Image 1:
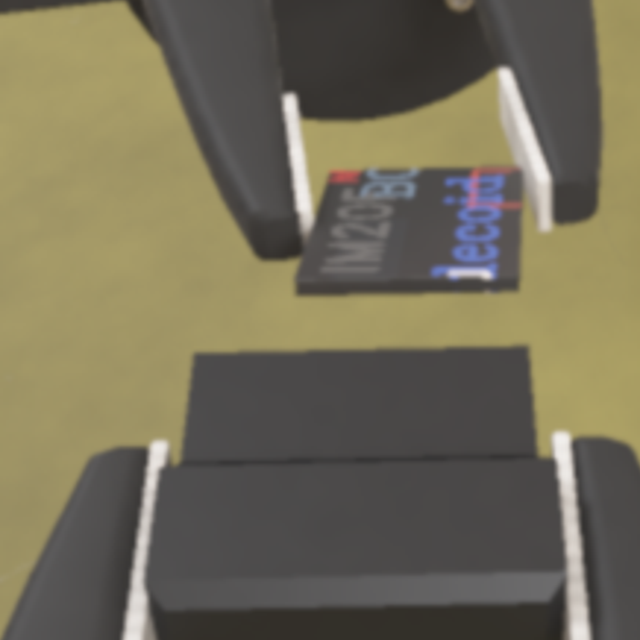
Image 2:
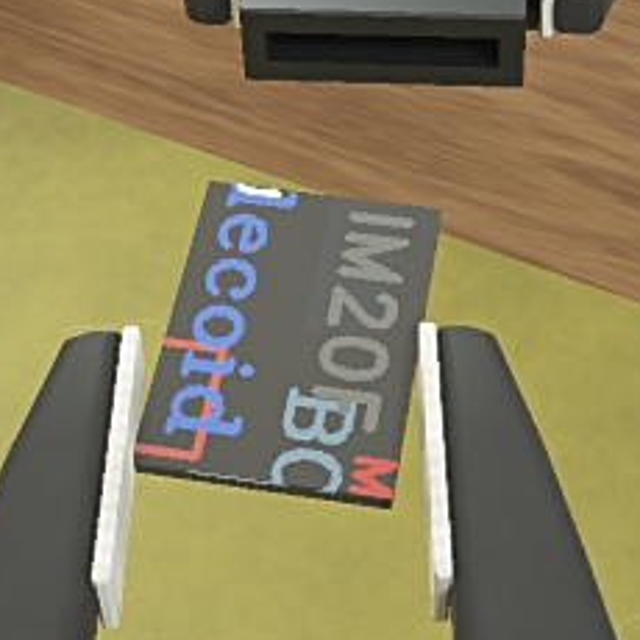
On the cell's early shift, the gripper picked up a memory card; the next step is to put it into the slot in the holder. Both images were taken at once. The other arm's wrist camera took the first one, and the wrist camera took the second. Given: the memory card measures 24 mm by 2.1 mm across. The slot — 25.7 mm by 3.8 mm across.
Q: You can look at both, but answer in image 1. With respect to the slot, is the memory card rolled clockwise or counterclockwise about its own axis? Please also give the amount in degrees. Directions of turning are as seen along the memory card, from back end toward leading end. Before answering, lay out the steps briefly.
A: Across its leading end, its midline runs from [294, 288] to [519, 284]
Matched to the slot, that would run from [294, 283] to [519, 289]
So it's rolled about 3° clockwise
Answer: 3 deg clockwise

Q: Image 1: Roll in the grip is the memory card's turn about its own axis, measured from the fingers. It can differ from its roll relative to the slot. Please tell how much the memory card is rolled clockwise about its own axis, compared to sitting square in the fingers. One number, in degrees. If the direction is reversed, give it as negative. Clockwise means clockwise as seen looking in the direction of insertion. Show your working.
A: Across its leading end, its midline runs from [294, 288] to [519, 284]
Square in the fingers, that would run from [294, 291] to [519, 281]
So it's rolled about 2° counterclockwise
Answer: -2

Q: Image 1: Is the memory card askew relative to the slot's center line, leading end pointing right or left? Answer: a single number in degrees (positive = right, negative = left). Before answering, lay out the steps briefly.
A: Leading end at [406, 286]
30 mm back along its center line: [425, 181]
If it were straight, that would be at [405, 114]
The difference has a component of 21.9 px right
At about 8.27 px/mm, that's 21.9 / 8.27 = 2.6 mm
Its back end leans asin(2.6 / 30) = 5° that way, so its leading end points left
Answer: -5

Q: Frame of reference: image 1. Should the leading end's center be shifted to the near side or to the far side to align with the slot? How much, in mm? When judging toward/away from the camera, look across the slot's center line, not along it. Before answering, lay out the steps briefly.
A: Image 1: leading end at [406, 286], slot at [363, 380]
Image 2: leading end at [325, 199], slot at [381, 50]
Let g be the gap along the axis, d the offset away from image 1's camera, and s the offset to the right in image 1
s ≈ 4.2 mm
In image 1 it looks 10.0 mm out along the axis: 0.72 g - 0.69 d + 0.01 s = 10.0
In image 2 it looks 16.0 mm out along the axis: 0.52 g + 0.83 d + 0.19 s = 16.0
Solving: g = 19.6 mm, d = 6.0 mm
Answer: 6.0 mm to the near side

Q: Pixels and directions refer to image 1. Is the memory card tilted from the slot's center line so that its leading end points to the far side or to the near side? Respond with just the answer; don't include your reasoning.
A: near side

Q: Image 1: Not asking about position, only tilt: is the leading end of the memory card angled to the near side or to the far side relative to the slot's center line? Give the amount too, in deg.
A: 18 deg to the near side
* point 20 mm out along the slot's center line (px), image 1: [366, 240]
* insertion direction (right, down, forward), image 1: [0.02, 0.69, -0.72]
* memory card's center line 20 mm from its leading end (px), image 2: [286, 370]
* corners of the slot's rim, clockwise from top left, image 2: [264, 32], [499, 38], [498, 68], [267, 61]
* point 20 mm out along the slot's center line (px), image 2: [361, 154]
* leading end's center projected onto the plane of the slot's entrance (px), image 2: [347, 96]
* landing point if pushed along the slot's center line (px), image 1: [407, 422]

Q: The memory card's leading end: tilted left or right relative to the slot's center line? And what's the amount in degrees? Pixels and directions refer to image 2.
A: 1 deg right
